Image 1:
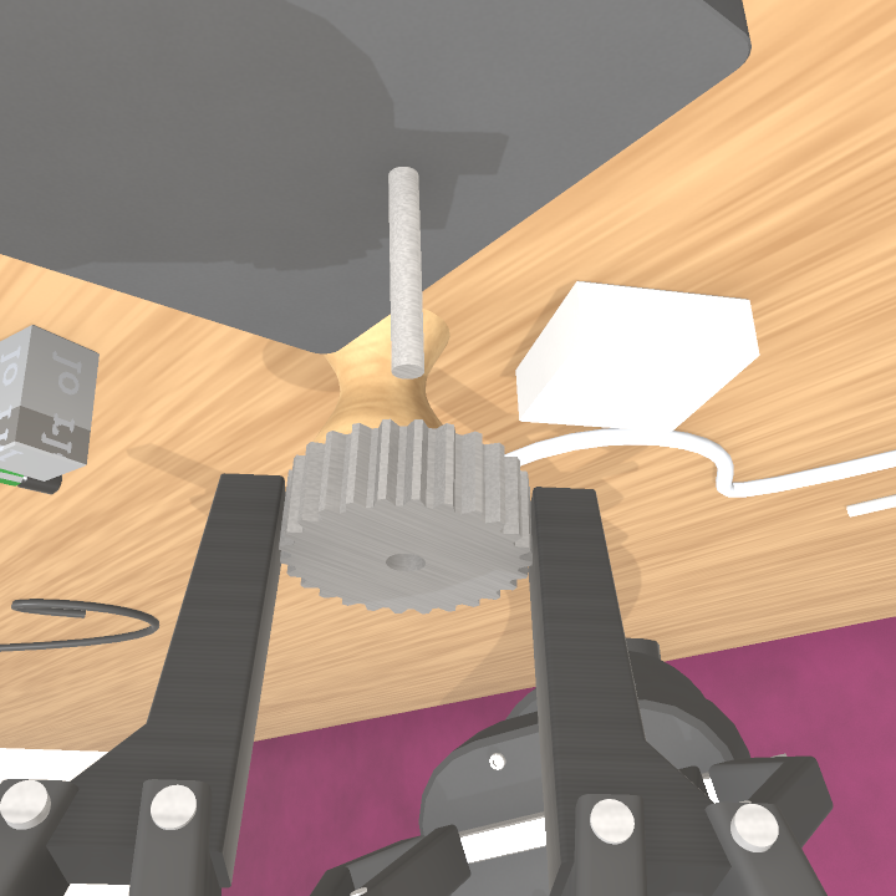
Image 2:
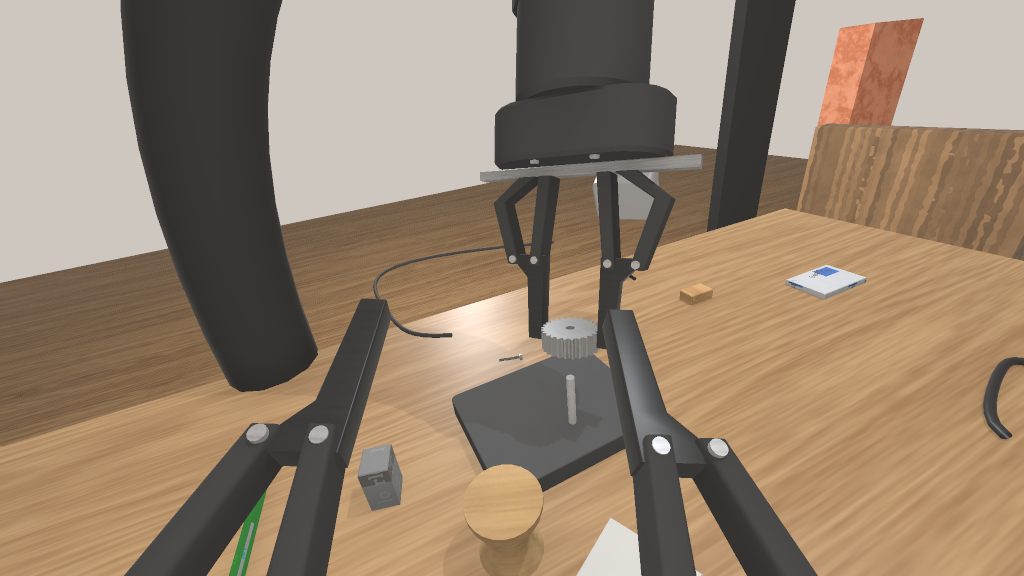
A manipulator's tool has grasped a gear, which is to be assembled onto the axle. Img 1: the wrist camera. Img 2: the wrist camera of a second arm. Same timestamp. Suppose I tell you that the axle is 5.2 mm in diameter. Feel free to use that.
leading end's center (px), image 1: (409, 487)
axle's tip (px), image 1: (408, 371)
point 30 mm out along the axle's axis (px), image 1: (412, 555)
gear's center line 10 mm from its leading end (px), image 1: (406, 549)
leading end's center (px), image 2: (570, 346)
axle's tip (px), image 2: (570, 377)
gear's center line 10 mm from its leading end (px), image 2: (570, 331)
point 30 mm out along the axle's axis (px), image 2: (568, 337)
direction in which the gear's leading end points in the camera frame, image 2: [0.07, 0.96, 0.28]
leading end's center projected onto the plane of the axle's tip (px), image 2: (572, 373)
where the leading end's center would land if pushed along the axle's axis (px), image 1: (406, 359)

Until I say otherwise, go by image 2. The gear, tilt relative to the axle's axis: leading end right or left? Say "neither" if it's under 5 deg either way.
neither

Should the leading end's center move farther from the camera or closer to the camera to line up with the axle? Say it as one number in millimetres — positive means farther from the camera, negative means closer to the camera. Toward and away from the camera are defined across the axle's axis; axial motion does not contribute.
-3.9

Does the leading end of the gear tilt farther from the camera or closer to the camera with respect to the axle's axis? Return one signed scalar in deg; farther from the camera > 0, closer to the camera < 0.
-11

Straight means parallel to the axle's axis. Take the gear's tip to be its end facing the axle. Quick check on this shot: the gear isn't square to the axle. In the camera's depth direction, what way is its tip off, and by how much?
Toward the camera, 11°

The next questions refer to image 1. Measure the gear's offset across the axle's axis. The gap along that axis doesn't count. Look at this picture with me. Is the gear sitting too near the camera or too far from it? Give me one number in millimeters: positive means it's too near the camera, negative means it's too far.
+4.1 mm

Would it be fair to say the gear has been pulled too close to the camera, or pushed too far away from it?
pulled
